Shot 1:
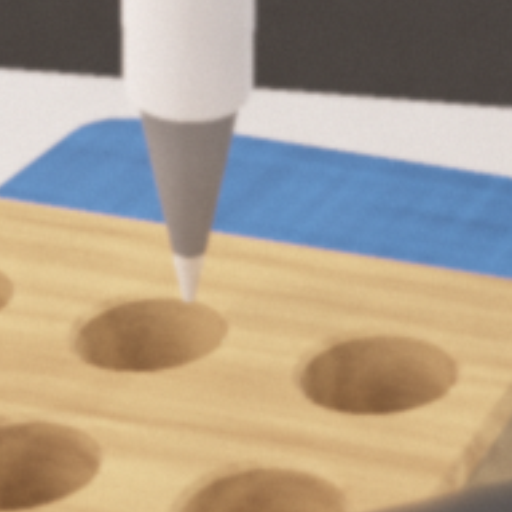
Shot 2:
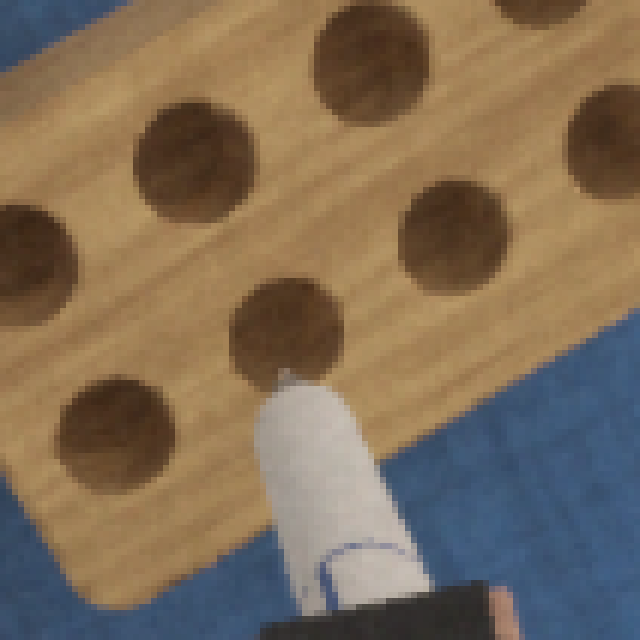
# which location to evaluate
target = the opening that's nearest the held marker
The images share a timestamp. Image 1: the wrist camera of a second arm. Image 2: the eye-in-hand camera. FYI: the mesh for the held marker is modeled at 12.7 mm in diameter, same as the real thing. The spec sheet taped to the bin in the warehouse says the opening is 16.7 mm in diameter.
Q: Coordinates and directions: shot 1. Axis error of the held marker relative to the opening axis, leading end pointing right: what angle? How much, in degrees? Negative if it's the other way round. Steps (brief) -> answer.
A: Leading end at (189, 298)
30 mm back along its center line: (188, 52)
If it were straight, that would be at (155, 37)
The difference has a component of 30.8 px right
At about 9.98 px/mm, that's 30.8 / 9.98 = 3.1 mm
Its back end leans asin(3.1 / 30) = 6° that way, so its leading end points left
Answer: -6

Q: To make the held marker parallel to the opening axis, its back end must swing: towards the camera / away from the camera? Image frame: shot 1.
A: Away

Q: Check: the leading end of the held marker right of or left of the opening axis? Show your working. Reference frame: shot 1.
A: Leading end at (189, 298), opening at (150, 329)
Gap along the axis ≈ 2.7 mm
Pushed straight in, it lands at (192, 319)
Its miss has a component of 42.3 px right
Scale that way ≈ 9.23 px/mm
Offset = 42.3 / 9.23 = 4.6 mm
Answer: Right

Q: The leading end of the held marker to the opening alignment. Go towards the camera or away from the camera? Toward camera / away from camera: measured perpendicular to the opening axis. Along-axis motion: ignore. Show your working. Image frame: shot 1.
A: Shot 1: leading end at (189, 298), opening at (150, 329)
Shot 2: leading end at (283, 375), opening at (288, 338)
Let g be the gap along the axis, d the offset away from shot 1's camera, and s the offset to the right in shot 1
s ≈ 4.6 mm
In shot 1 it looks 2.8 mm out along the axis: 0.87 g + 0.49 d - 0.01 s = 2.8
In shot 2 it looks 2.8 mm out along the axis: 0.34 g + 0.92 d + 0.2 s = 2.8
Solving: g = 2.7 mm, d = 1.1 mm
Answer: Towards

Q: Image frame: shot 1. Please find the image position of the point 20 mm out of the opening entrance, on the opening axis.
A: (126, 161)

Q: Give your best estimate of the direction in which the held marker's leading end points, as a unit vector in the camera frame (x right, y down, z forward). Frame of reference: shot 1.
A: [-0.09, 0.76, 0.64]

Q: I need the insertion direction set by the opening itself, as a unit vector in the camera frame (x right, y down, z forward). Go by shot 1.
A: [0.04, 0.83, 0.56]

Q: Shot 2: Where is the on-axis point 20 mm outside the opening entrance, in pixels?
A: (329, 374)

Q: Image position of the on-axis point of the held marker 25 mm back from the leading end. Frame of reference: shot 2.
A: (303, 431)

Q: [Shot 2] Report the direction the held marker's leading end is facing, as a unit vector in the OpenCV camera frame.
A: [-0.10, -0.32, 0.94]

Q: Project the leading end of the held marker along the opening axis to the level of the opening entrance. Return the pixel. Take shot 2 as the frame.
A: (278, 370)
